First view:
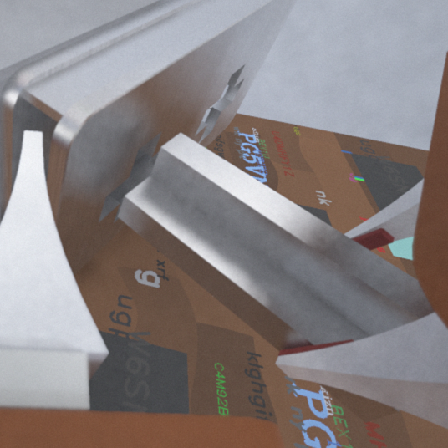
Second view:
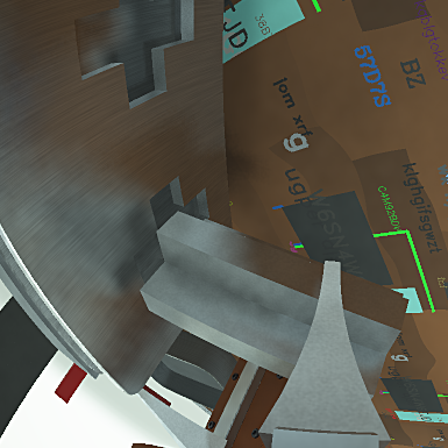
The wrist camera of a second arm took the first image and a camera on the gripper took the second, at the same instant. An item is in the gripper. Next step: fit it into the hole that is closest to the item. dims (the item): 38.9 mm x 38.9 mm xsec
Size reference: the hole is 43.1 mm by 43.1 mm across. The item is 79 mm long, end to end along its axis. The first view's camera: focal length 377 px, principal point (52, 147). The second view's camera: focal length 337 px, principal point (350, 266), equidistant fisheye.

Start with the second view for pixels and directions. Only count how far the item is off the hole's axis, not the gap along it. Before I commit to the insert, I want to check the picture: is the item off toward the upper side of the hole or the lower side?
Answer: It's off toward the lower side in the picture.
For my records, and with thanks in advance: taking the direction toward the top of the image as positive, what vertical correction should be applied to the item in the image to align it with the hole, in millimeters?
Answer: +9.3 mm
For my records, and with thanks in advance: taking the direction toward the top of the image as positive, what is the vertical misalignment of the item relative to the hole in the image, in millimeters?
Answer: -9.3 mm
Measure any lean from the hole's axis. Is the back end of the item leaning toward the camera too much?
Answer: No
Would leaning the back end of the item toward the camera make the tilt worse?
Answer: No
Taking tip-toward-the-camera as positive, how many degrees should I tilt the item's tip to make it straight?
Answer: -2.2 degrees
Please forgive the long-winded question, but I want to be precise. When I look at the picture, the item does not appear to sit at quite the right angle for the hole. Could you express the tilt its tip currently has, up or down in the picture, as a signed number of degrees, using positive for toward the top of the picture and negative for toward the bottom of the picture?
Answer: +1.8°
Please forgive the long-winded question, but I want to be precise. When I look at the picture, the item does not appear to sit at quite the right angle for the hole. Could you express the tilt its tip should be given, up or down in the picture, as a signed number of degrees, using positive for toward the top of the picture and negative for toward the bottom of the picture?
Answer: -1.8°
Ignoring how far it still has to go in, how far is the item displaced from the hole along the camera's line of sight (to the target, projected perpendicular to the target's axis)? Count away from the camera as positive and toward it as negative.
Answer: -3.3 mm
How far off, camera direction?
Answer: 3.3 mm too close to the camera.
